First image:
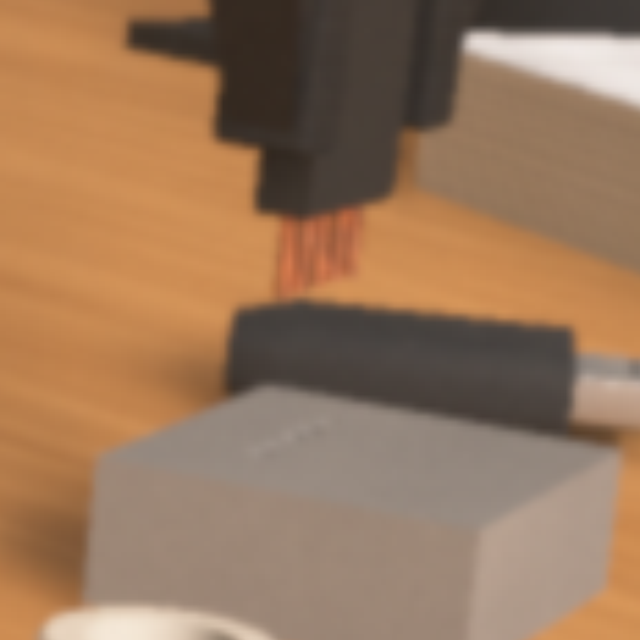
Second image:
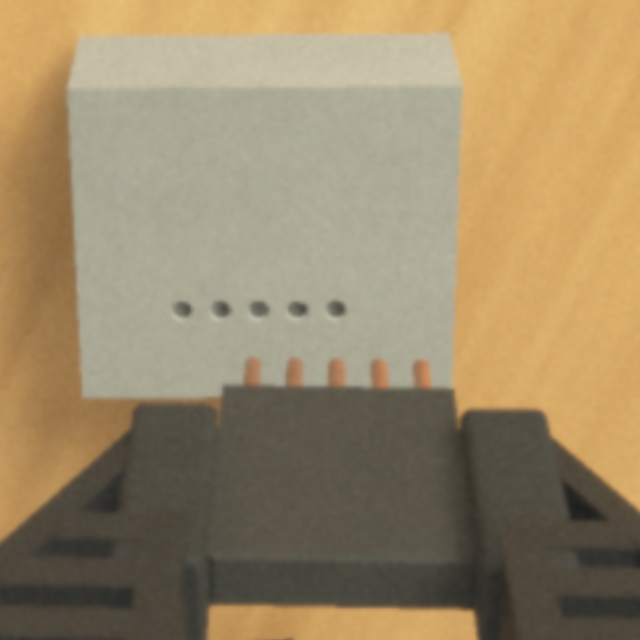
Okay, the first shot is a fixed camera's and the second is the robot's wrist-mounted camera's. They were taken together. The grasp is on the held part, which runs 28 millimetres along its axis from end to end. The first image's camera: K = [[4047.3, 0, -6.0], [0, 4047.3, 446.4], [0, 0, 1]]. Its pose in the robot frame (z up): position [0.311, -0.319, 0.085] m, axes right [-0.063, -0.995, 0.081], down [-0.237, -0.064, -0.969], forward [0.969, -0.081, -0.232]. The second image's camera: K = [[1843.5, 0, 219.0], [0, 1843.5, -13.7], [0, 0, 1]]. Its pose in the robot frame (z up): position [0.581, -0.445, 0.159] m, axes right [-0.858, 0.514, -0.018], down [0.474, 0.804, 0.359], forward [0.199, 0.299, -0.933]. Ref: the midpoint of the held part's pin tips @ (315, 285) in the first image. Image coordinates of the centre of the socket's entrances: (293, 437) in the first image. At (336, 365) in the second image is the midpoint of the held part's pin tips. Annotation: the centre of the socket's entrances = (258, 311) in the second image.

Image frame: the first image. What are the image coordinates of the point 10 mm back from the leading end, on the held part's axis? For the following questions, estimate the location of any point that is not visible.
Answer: (329, 159)

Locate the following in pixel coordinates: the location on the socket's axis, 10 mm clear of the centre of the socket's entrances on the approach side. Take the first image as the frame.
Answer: (305, 315)

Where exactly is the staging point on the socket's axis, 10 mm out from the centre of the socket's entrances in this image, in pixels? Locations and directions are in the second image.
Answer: (258, 371)

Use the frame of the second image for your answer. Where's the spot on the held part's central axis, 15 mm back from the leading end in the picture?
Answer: (339, 473)

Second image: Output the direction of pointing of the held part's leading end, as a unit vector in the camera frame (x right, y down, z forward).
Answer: [0.05, -0.36, 0.93]

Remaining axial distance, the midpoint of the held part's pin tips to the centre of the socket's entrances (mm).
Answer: 13.9 mm

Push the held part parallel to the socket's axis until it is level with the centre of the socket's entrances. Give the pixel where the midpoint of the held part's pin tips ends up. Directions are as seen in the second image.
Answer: (330, 280)

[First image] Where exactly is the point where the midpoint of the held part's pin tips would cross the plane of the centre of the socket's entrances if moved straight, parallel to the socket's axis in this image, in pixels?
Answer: (298, 458)

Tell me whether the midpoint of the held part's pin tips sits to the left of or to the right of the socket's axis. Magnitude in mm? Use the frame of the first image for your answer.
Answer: Right, 0.6 mm

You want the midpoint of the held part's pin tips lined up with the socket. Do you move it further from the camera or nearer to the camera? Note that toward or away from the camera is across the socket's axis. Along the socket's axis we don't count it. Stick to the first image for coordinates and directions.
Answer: Further

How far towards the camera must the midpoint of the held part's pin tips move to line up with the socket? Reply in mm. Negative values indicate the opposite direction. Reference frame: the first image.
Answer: -7.2

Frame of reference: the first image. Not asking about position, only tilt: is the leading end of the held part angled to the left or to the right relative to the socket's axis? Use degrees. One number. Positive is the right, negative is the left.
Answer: 0

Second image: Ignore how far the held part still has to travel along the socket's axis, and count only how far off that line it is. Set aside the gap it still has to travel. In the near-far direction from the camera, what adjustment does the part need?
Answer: Move it farther from the camera.

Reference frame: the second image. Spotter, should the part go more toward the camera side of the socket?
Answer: No
